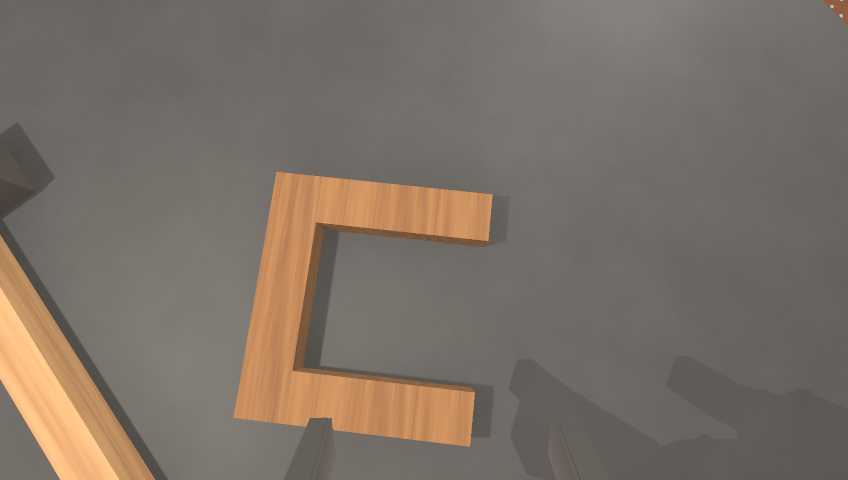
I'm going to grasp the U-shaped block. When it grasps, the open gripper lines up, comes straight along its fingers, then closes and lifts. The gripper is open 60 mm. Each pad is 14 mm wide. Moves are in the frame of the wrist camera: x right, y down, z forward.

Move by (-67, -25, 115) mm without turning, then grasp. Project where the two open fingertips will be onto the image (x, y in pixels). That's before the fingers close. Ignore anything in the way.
(248, 298) and (362, 296)

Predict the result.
It's held firmly, and lifts cleanly.

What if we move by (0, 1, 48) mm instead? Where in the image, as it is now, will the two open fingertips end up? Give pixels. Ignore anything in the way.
(358, 387) and (515, 384)
